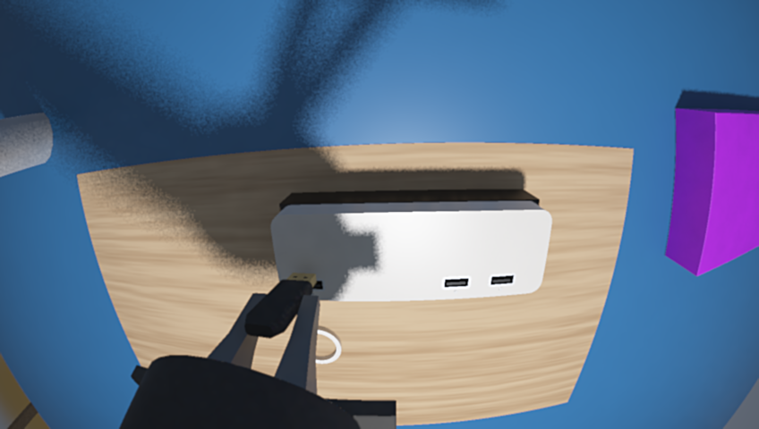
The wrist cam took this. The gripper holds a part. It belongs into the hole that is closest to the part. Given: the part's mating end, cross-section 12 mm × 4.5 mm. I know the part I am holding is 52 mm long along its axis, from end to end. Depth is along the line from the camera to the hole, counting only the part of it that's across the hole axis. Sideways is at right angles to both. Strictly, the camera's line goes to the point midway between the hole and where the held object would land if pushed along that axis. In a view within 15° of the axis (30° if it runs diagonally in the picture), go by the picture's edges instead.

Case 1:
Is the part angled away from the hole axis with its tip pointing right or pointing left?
right
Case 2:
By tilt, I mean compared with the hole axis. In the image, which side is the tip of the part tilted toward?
Right
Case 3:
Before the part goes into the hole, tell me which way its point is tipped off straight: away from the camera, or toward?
Away
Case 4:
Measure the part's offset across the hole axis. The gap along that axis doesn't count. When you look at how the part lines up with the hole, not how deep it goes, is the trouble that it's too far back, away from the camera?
No
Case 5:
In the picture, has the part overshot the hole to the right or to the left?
It has overshot to the left.
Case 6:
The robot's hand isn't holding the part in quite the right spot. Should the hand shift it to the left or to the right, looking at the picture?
It should shift it to the right.
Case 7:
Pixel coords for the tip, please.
(304, 277)
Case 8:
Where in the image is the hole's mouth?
(310, 284)
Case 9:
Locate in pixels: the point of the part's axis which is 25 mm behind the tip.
(286, 298)
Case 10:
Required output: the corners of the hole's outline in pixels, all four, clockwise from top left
(297, 280), (322, 280), (323, 289), (299, 288)
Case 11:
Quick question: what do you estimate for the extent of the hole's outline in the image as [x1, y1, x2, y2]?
[297, 280, 323, 289]
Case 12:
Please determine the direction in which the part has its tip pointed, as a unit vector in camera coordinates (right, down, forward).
[0.09, -0.17, 0.98]
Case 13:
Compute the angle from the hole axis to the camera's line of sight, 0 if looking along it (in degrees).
33°
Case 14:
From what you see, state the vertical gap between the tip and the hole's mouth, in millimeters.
3.7 mm
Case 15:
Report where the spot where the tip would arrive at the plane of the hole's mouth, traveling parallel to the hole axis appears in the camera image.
(306, 273)
